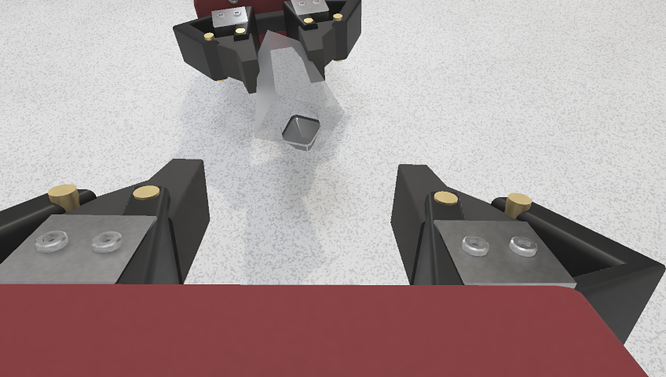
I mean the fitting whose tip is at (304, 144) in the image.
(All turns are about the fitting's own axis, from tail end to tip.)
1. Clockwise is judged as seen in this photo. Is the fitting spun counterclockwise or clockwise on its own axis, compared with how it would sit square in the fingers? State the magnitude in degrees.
Clockwise, 30 deg

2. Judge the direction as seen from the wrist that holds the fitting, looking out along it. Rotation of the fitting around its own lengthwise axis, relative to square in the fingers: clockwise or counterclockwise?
Counterclockwise
